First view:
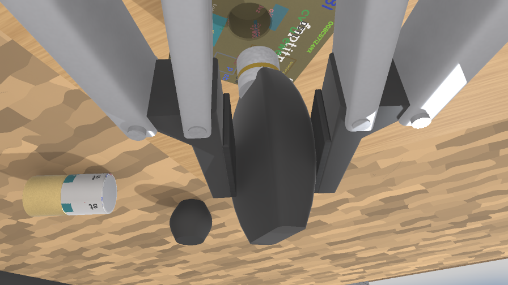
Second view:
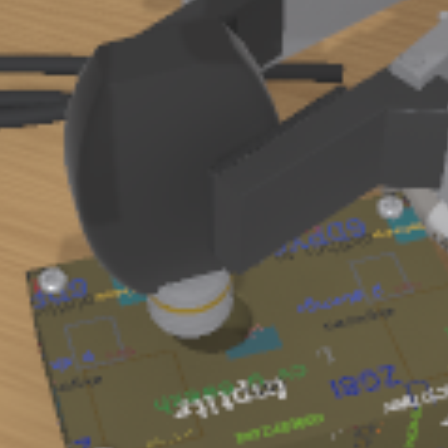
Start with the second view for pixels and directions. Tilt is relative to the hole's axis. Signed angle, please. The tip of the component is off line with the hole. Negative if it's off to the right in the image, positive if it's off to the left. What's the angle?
-3°

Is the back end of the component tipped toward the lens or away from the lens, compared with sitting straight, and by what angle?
Toward the lens, 5°

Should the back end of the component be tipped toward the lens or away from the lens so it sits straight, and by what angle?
Away from the lens, 5°

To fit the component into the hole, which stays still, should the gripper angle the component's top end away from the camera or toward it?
Angle the top end 5 degrees away from the camera.

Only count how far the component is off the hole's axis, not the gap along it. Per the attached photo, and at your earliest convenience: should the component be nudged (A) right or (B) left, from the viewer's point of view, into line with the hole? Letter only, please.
A

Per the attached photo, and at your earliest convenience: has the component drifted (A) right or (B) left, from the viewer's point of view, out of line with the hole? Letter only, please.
B

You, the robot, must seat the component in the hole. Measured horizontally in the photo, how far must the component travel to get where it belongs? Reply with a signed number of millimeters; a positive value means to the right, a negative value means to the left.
+4 mm

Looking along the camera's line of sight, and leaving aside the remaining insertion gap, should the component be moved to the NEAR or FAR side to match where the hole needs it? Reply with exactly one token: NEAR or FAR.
FAR
